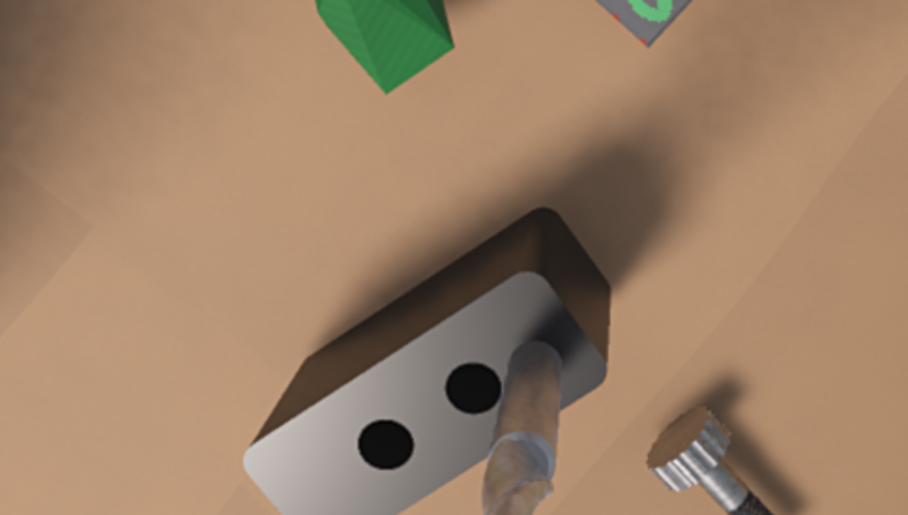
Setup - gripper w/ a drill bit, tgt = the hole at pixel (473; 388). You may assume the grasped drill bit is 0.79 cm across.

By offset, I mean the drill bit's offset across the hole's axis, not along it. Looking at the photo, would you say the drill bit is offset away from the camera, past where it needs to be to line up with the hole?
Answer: No
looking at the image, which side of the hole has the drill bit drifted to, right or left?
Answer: right
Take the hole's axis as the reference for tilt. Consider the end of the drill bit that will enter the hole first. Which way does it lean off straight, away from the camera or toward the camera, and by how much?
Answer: Away from the camera, 7.5°
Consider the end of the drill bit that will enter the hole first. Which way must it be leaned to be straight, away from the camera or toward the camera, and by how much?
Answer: Toward the camera, 7.5°
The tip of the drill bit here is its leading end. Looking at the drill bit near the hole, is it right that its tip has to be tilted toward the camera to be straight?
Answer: Yes
